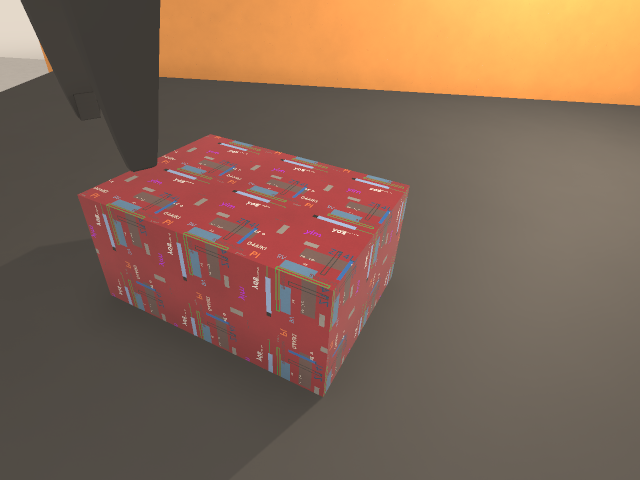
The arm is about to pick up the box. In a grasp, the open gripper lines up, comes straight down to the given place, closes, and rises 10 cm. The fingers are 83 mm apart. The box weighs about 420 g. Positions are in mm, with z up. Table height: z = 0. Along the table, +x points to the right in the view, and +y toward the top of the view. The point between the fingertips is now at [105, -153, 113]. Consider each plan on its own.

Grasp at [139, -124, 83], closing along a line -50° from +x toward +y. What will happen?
The fingers miss it, and close on air.

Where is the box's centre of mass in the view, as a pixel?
[256, 241]

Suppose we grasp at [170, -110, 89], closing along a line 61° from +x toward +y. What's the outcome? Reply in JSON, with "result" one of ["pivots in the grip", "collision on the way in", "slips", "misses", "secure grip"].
{"result": "misses"}

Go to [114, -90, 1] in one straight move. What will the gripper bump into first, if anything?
The box
